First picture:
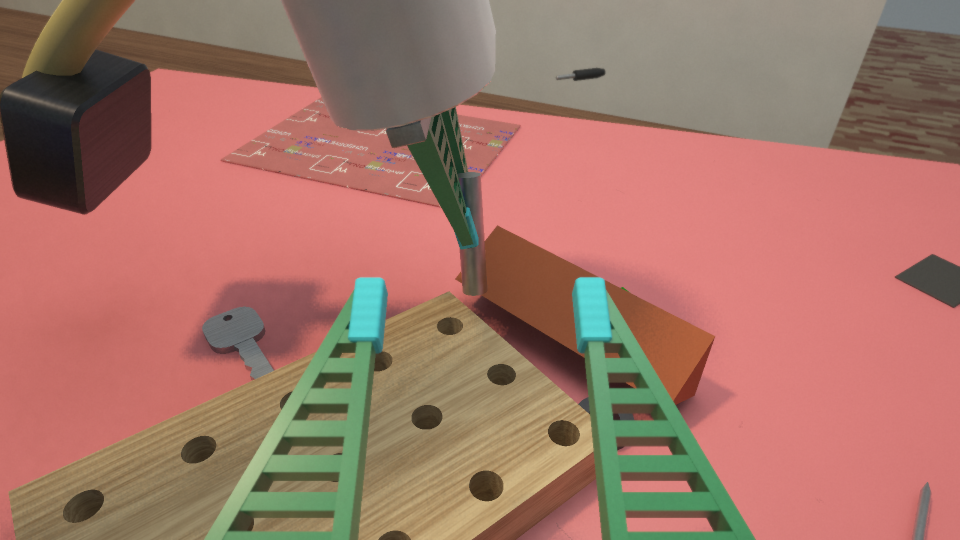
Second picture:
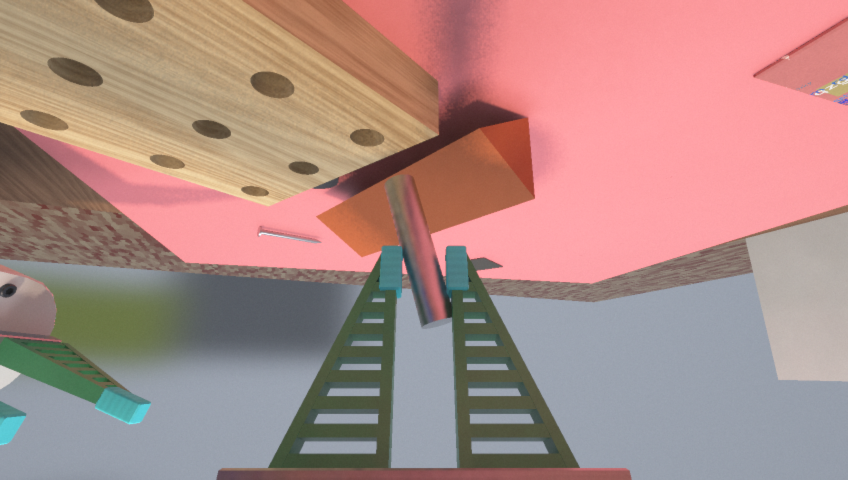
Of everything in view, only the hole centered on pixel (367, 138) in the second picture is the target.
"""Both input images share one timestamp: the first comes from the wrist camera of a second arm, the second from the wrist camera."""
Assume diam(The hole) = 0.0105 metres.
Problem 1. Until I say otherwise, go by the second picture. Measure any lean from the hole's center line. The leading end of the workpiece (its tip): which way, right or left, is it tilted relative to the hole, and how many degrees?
Left, 14°
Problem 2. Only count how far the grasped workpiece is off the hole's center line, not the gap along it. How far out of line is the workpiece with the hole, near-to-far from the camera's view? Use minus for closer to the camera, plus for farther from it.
+8.5 mm
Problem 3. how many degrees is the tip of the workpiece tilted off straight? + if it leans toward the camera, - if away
-6°
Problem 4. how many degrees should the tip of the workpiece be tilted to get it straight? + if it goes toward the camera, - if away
+6°
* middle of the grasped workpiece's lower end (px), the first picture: (475, 290)
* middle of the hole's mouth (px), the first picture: (449, 325)
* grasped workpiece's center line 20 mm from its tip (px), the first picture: (471, 243)
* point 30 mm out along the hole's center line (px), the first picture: (448, 265)
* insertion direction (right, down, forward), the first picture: [-0.02, 0.80, 0.60]
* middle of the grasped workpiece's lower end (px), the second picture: (399, 182)
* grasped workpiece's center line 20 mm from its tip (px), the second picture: (414, 238)
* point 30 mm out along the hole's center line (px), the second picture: (363, 230)
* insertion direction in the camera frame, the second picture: [0.00, -0.96, 0.29]
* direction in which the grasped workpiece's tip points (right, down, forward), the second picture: [-0.26, -0.90, 0.36]
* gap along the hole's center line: 10.7 mm
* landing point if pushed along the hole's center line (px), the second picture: (399, 153)
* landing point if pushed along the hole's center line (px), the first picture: (474, 310)
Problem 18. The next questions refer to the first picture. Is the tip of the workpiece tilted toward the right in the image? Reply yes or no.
yes
